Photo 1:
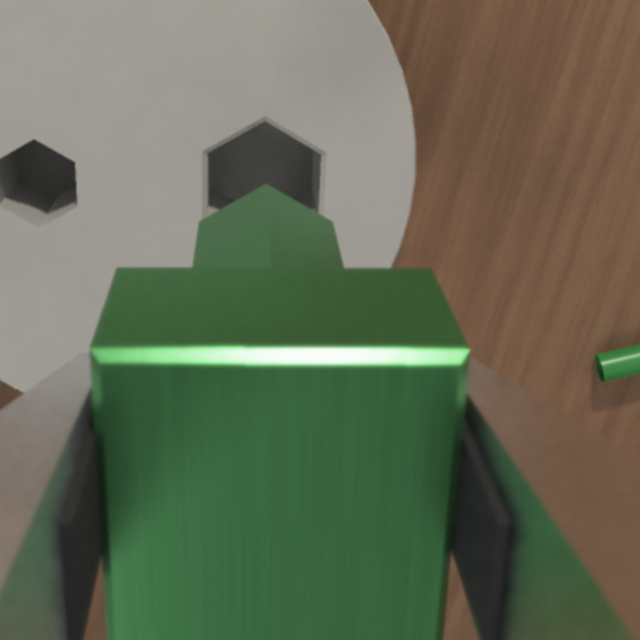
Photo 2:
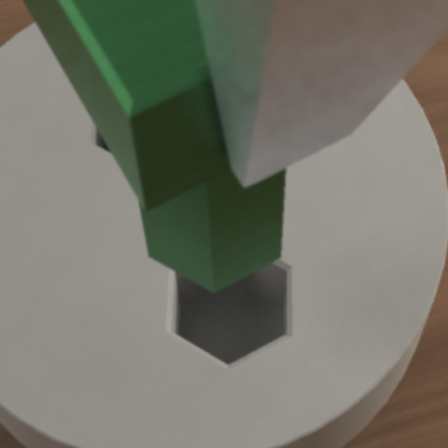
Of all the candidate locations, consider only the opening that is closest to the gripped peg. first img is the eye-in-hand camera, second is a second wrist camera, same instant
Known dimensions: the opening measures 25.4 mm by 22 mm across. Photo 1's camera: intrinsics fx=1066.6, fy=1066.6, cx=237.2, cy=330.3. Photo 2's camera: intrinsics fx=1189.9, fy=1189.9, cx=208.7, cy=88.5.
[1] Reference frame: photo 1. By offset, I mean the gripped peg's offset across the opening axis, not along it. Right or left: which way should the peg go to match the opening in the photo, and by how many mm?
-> Right, 0.6 mm

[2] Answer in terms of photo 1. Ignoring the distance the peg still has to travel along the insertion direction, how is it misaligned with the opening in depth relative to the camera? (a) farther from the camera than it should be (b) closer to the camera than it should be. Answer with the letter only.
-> a

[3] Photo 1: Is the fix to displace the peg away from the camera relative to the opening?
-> No

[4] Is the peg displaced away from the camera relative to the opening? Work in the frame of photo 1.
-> Yes
